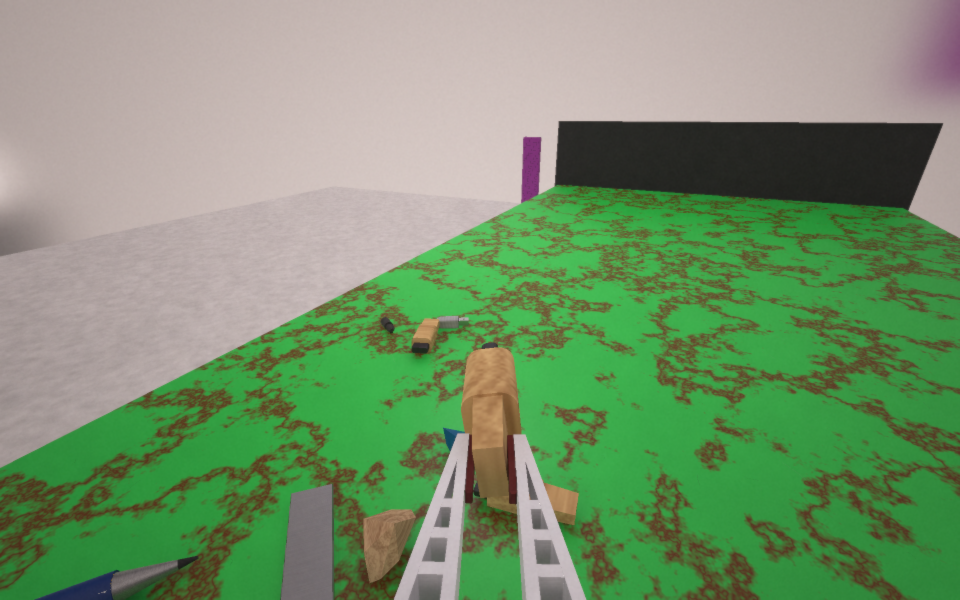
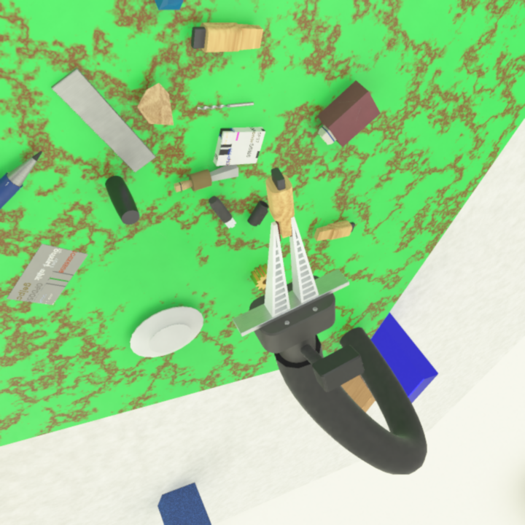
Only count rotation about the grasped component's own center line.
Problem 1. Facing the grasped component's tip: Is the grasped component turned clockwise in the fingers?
yes
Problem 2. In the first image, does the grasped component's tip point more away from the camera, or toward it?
away
